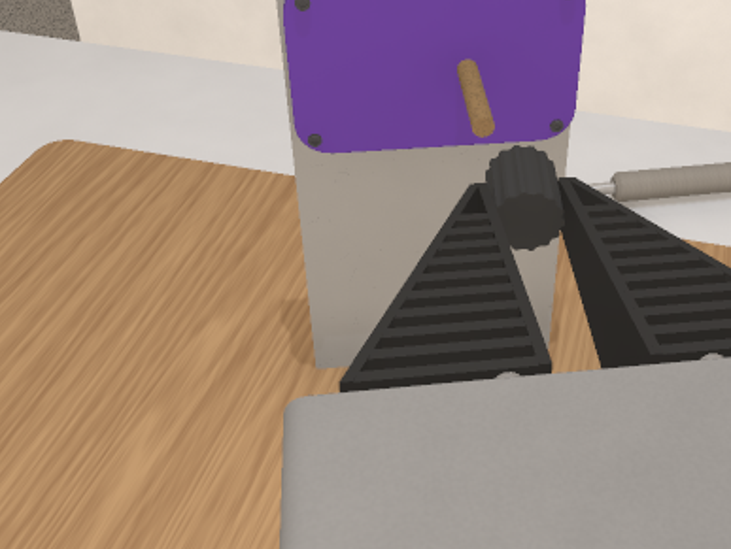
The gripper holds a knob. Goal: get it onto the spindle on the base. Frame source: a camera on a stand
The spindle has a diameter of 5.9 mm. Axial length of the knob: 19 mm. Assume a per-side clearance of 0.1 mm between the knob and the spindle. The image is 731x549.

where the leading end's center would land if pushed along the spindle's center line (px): (508, 136)
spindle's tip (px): (483, 127)
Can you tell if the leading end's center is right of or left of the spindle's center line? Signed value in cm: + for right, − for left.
+0.55
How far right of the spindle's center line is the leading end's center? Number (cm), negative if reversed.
+0.55
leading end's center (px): (520, 174)
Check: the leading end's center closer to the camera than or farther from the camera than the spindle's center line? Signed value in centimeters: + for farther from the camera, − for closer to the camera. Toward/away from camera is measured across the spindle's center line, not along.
+0.50
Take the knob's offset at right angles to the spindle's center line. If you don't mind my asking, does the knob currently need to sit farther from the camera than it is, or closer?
closer
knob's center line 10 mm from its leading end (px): (524, 198)
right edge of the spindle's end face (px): (494, 124)
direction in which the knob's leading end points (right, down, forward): [-0.04, -0.59, 0.81]
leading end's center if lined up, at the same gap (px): (493, 164)
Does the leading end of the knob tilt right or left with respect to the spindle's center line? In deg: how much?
5 degrees right
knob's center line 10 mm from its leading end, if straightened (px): (528, 198)
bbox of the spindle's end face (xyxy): [472, 117, 494, 137]
